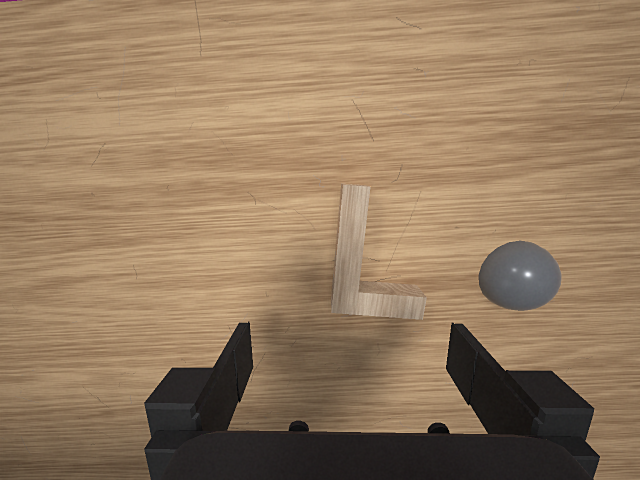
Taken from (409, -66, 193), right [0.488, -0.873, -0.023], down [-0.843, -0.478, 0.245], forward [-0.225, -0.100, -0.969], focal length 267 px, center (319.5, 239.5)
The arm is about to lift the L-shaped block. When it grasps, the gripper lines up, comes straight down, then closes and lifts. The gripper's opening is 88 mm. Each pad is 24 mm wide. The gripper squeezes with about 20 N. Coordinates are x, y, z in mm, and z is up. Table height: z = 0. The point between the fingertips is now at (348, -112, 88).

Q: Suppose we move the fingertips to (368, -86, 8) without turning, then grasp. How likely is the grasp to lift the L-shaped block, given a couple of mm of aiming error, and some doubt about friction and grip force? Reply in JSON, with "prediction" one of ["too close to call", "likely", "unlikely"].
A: {"prediction": "likely"}

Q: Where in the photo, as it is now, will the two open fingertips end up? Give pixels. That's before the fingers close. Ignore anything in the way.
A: (260, 238) and (384, 238)

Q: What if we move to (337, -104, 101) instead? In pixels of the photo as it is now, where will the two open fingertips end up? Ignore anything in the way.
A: (213, 374) and (428, 376)

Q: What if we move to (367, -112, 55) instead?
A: (282, 281) and (442, 282)

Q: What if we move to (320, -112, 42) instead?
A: (252, 333) and (390, 333)

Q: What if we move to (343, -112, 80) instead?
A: (251, 342) and (433, 343)

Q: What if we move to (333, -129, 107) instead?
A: (261, 421) and (482, 424)

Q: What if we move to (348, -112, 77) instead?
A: (257, 330) and (438, 331)

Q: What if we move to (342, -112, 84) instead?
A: (248, 349) and (437, 350)

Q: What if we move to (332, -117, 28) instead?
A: (271, 310) and (400, 311)
